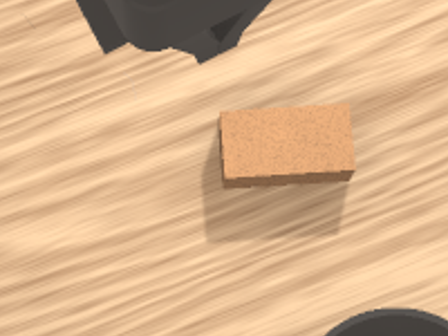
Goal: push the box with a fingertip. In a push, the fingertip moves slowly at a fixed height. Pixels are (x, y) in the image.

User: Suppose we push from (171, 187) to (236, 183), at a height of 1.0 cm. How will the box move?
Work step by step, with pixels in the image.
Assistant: In the image, it goes mostly right.
The center of mass is at (285, 146).
The push's line passes below the center of mass.
Pushing right, below the center of mass, turns it counterclockwise.
Answer: It slides, and turns counterclockwise by about 15° (seen from above).
